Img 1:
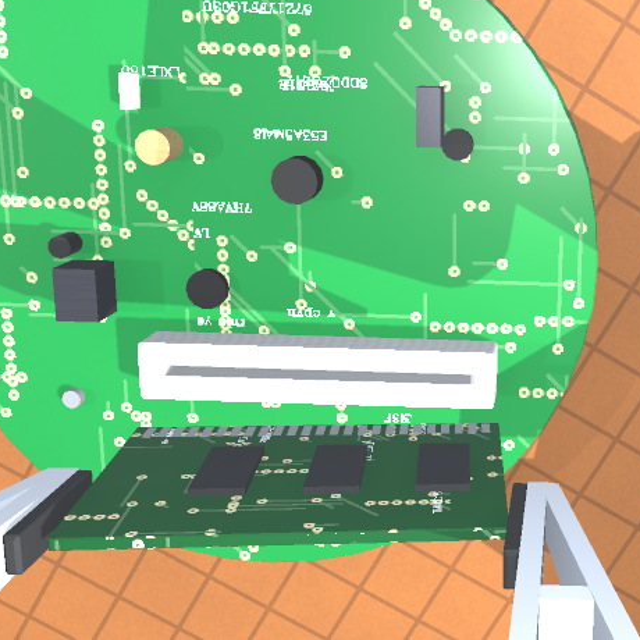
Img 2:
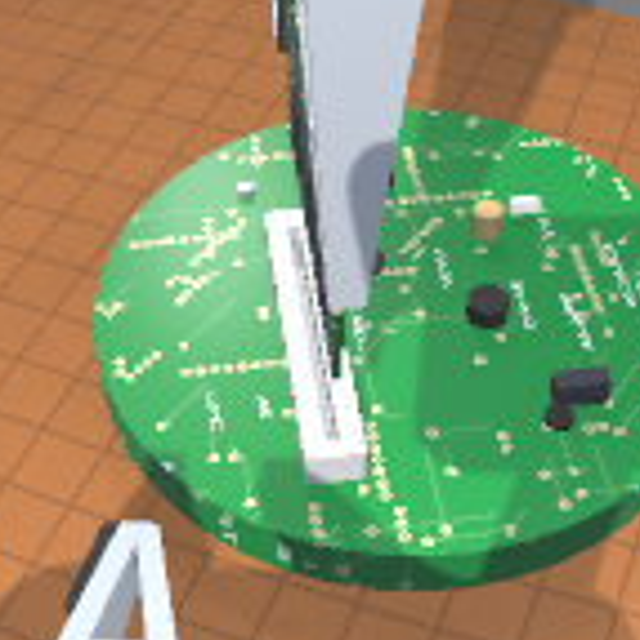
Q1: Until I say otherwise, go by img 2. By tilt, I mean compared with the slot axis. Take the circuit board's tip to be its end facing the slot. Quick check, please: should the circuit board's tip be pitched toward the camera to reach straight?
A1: Yes

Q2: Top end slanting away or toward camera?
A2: toward

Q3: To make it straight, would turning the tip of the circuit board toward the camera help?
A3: Yes

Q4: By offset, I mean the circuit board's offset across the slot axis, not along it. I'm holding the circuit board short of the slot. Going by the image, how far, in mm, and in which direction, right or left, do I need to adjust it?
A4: 0.7 mm, left

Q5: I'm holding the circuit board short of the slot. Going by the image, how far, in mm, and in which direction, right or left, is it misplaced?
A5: 0.7 mm, right

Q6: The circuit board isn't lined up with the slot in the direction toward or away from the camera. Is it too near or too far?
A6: Too near

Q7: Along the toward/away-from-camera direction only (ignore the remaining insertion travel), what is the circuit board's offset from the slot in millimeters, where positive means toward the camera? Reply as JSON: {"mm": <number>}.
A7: {"mm": 6.7}

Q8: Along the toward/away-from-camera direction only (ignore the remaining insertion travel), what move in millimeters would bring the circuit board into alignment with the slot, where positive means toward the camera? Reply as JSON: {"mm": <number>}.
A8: {"mm": -6.7}
